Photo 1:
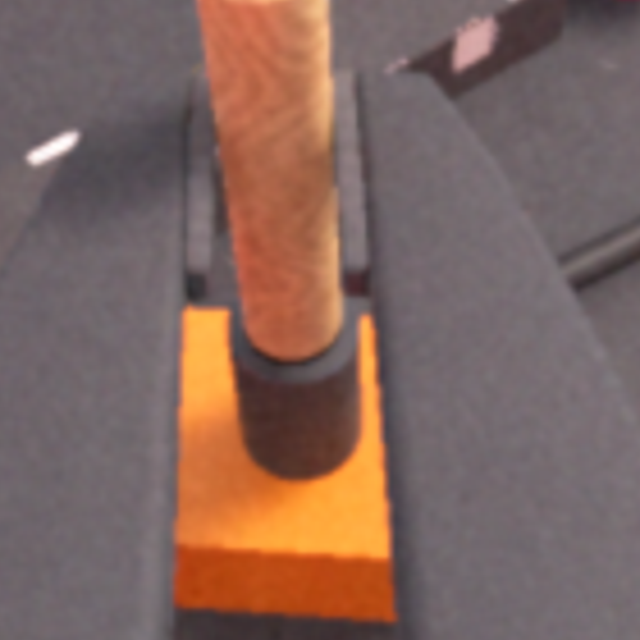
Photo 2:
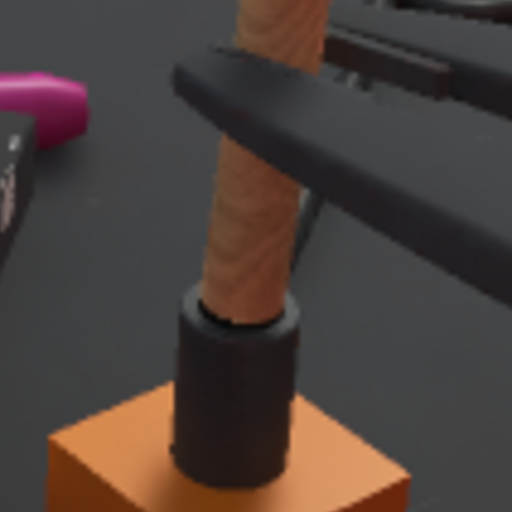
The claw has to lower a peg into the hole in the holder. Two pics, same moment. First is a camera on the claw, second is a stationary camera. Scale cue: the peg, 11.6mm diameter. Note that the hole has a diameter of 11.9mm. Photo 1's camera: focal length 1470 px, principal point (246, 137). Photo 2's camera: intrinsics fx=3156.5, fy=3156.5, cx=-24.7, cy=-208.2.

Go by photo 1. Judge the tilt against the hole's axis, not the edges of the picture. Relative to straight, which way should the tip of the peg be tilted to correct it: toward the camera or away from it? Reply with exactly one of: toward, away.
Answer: toward
